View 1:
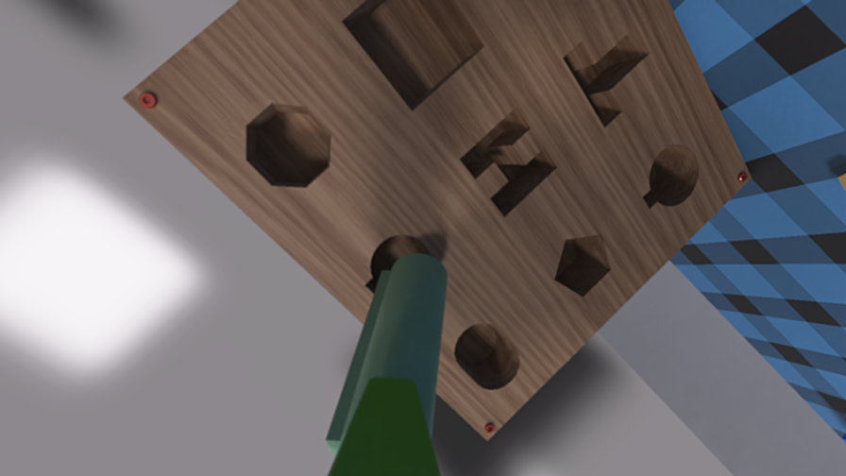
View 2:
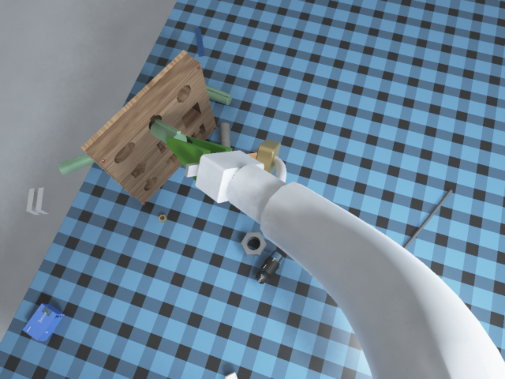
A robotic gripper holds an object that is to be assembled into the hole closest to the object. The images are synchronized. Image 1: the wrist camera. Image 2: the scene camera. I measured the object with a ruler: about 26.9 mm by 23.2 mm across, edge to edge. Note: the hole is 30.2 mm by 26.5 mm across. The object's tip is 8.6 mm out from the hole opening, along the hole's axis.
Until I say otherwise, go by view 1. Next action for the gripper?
Tilt the object's rear end 21° right and 22° up in the image, pivoting on its tip. Twist it 33° counterclockwise, as seen from its rear end. Move the object 5.9 mm left and 2.1 mm up in the image. Then push it straight in.
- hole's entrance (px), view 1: [401, 265]
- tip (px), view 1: [419, 274]
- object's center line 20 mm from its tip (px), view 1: [412, 308]
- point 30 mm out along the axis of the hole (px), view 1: [419, 287]
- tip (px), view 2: [157, 129]
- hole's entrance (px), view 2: [155, 122]
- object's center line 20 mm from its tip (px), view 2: [163, 132]
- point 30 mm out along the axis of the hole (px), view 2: [169, 133]
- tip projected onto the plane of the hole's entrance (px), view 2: [153, 126]
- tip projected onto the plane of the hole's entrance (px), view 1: [414, 268]
